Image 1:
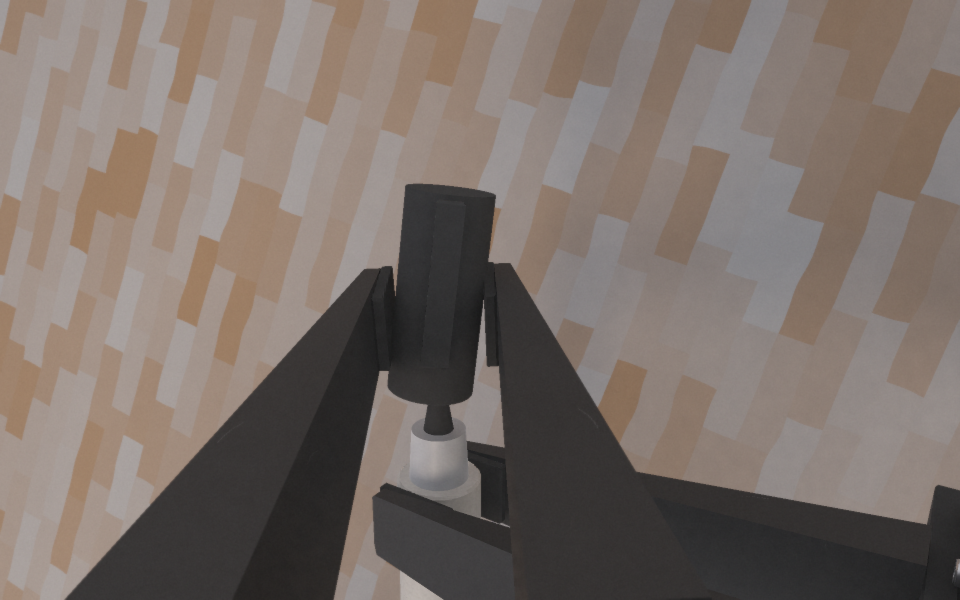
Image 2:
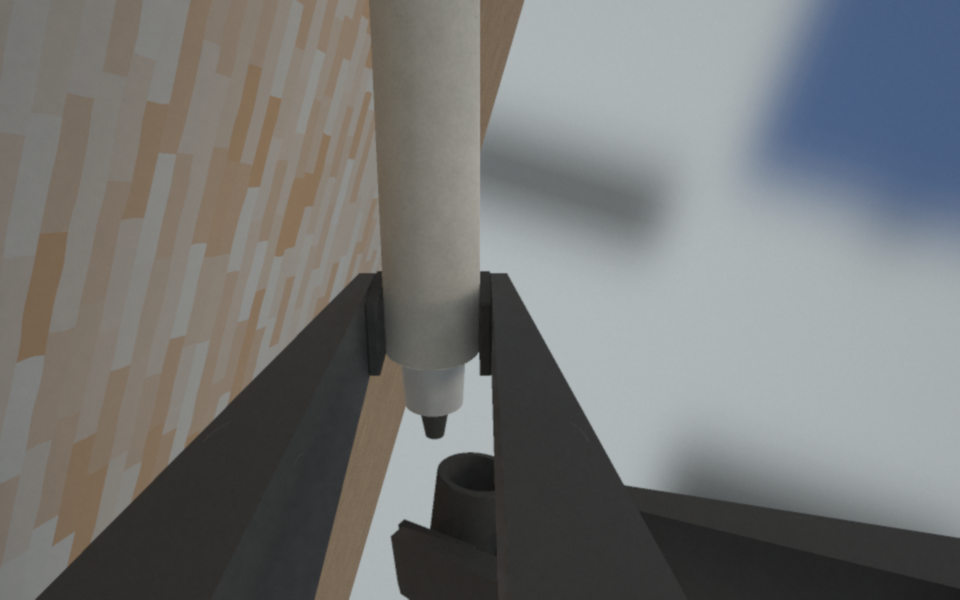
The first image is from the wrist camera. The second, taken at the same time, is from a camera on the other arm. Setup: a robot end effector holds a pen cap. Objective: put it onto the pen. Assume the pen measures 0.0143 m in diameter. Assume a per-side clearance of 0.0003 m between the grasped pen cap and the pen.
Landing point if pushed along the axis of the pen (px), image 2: (478, 446)
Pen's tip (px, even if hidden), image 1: (438, 396)
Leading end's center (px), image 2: (478, 472)
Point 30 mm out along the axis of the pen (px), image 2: (437, 542)
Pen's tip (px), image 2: (434, 434)
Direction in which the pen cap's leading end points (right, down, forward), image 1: [-0.11, 0.97, 0.23]

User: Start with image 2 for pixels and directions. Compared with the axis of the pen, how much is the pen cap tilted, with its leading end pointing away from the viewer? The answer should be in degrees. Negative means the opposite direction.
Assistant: 2.5

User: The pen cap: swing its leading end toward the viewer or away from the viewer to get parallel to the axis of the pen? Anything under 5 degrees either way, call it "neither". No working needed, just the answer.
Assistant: neither
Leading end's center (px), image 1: (430, 389)
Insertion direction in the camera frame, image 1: [-0.01, 0.95, 0.31]
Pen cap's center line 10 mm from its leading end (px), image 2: (472, 511)
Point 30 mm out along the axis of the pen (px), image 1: (436, 271)

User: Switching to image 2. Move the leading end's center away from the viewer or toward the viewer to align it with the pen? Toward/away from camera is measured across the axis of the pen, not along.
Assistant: Away

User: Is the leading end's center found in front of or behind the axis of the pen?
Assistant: In front
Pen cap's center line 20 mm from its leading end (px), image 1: (439, 299)
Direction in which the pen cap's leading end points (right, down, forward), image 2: [0.12, -0.94, -0.31]
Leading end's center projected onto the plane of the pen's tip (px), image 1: (430, 417)

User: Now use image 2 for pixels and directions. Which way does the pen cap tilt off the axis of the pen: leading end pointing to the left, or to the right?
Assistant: Right

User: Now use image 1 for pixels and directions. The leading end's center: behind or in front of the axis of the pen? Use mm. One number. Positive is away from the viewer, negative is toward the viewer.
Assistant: -10.8
